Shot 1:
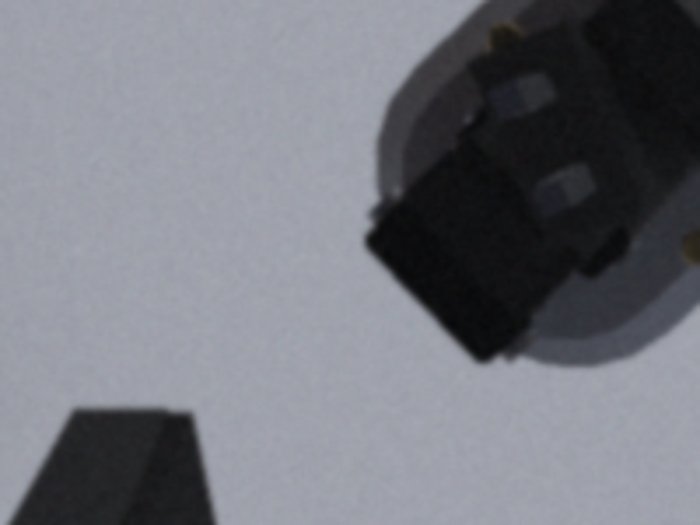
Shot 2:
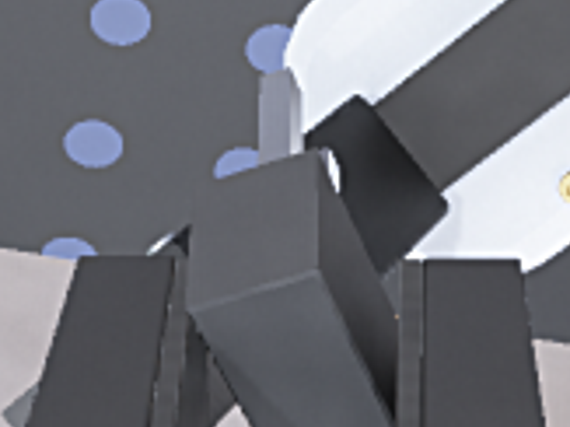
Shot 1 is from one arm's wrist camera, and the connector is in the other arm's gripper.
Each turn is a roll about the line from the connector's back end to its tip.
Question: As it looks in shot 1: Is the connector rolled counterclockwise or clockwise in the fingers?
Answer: Clockwise
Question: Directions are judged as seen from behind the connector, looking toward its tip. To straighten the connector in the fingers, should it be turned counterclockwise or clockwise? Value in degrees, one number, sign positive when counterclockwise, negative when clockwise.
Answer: -19.4
